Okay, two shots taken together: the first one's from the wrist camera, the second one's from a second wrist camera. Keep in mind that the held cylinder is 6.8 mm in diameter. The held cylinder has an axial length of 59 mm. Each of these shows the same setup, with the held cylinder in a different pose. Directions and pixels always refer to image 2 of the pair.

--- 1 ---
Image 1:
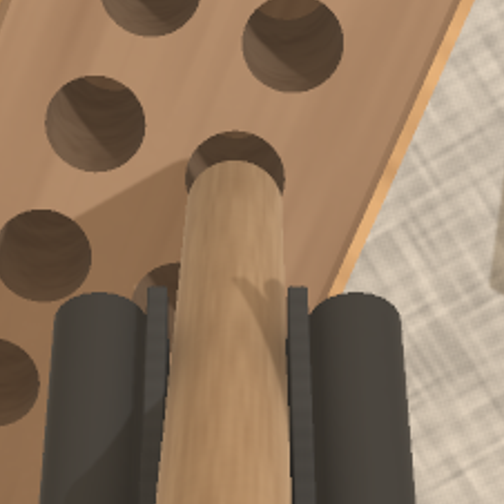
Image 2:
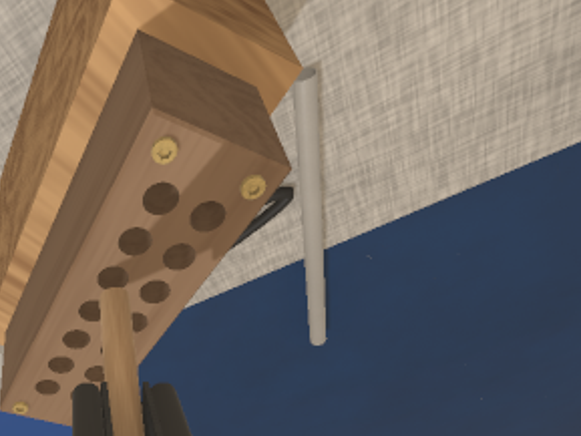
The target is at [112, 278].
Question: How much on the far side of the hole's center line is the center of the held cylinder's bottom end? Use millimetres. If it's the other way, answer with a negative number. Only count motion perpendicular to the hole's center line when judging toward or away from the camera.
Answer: 0.0
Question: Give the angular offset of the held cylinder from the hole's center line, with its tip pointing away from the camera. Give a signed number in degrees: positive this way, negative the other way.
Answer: 0
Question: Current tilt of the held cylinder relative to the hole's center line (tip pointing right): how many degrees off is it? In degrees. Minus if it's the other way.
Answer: 0
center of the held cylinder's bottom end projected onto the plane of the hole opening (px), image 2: [113, 278]

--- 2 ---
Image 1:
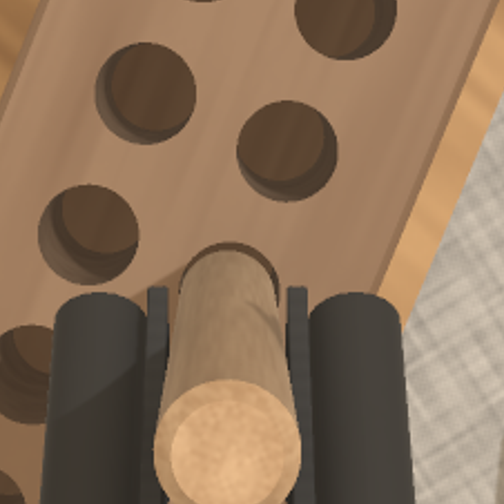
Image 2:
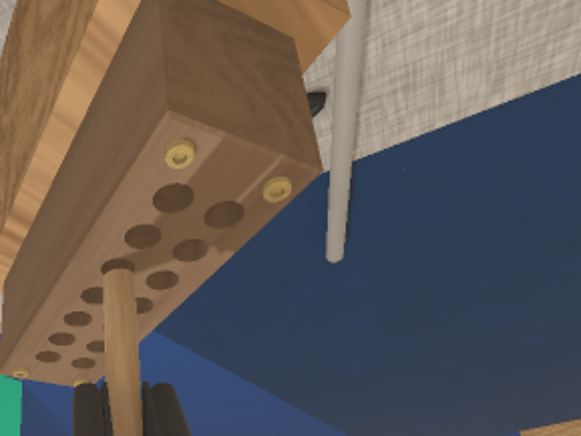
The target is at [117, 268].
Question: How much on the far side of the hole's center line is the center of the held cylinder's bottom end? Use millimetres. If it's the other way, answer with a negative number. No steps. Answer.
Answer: -0.1
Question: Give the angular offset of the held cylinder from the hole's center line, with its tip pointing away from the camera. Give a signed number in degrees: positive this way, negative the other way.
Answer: 0
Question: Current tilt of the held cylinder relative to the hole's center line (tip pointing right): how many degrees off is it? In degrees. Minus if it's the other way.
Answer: 0
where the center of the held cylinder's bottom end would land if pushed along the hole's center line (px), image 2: [118, 268]

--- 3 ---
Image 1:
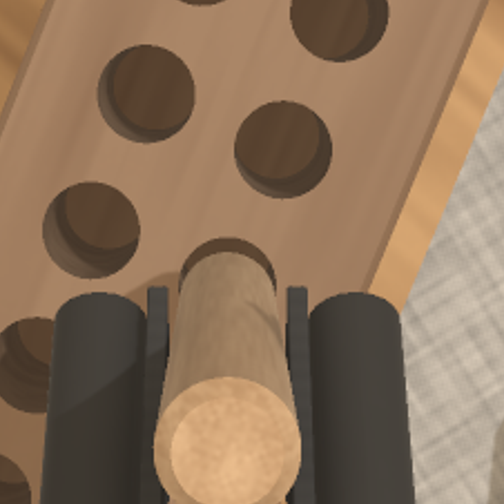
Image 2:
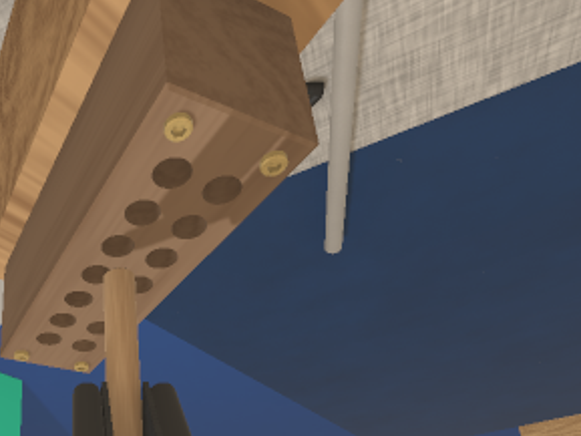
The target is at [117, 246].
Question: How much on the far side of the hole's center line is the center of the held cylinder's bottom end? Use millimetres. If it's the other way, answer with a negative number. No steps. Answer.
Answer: 0.0
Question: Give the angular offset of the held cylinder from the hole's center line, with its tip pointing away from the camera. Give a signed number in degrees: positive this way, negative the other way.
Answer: 0
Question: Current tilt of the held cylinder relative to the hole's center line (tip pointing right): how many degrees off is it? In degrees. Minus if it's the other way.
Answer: 0
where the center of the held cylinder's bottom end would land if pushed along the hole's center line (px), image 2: [117, 246]

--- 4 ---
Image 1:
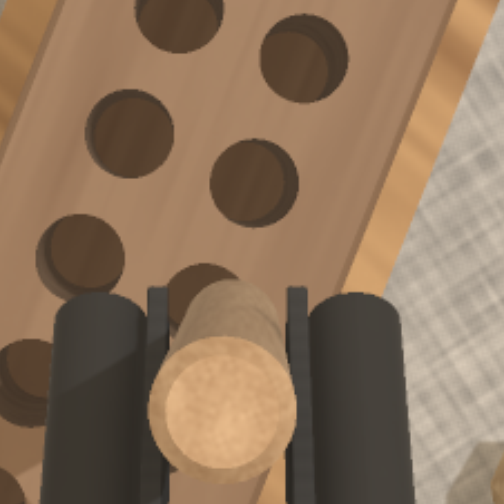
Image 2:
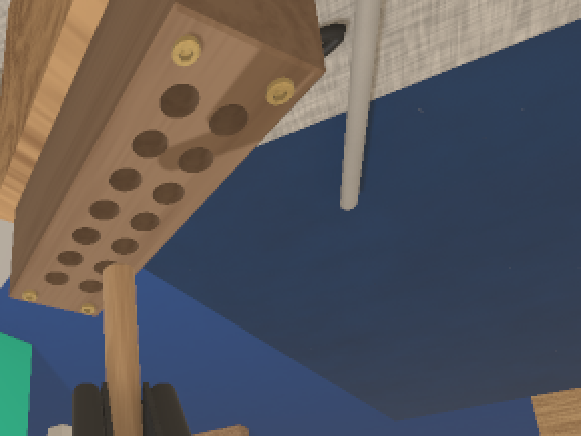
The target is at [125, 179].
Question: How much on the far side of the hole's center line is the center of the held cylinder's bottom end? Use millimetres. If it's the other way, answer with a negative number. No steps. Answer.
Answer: 0.1
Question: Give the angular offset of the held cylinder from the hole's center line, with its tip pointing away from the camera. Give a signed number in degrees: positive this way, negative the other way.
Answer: -1
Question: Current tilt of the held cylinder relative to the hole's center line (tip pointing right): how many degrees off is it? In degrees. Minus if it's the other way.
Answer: -2
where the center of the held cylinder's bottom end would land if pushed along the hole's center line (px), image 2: [118, 180]

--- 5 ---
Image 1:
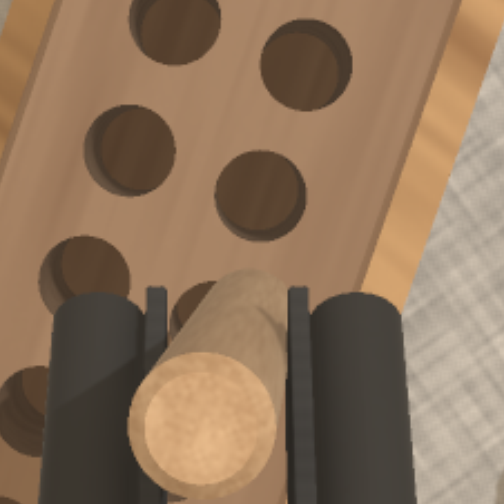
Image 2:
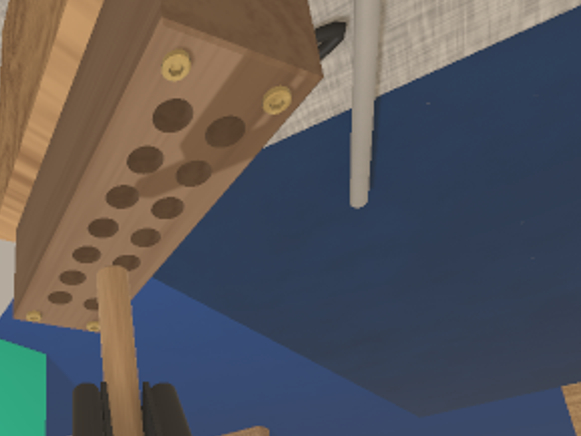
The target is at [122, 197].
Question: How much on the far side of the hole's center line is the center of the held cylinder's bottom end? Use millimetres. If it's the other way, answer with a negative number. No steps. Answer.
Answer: 2.1
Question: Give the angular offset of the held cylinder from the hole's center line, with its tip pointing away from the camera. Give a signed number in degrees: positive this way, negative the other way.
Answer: 0
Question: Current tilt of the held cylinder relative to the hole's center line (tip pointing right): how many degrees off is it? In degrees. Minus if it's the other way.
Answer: -3
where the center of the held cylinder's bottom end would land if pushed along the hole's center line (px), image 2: [109, 204]

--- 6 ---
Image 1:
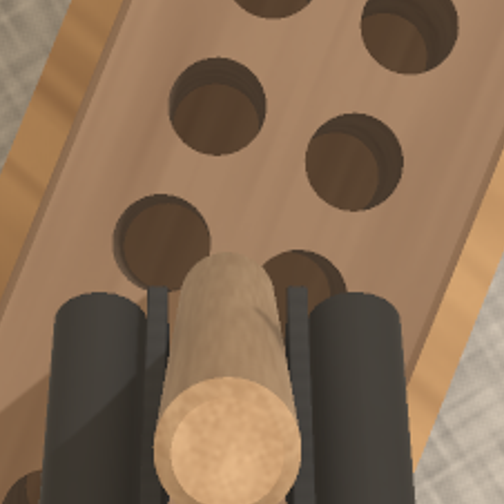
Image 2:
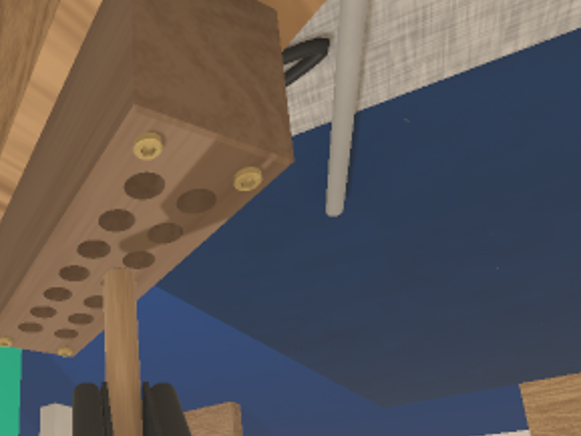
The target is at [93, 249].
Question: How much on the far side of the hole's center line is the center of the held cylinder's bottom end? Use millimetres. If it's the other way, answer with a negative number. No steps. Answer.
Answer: 0.5
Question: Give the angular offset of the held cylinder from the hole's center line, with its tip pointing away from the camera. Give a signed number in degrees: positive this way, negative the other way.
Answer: 6
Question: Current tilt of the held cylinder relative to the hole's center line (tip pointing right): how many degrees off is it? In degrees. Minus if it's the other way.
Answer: -1
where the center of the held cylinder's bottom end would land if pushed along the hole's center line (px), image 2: [118, 250]
